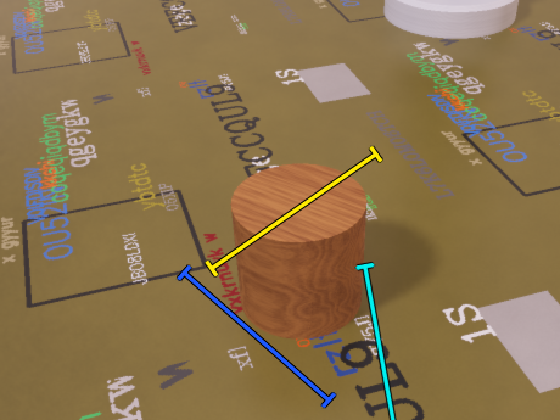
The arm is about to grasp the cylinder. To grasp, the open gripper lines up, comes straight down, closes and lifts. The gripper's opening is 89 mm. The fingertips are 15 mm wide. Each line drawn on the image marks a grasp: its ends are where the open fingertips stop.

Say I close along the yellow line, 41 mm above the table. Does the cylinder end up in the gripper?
Yes.
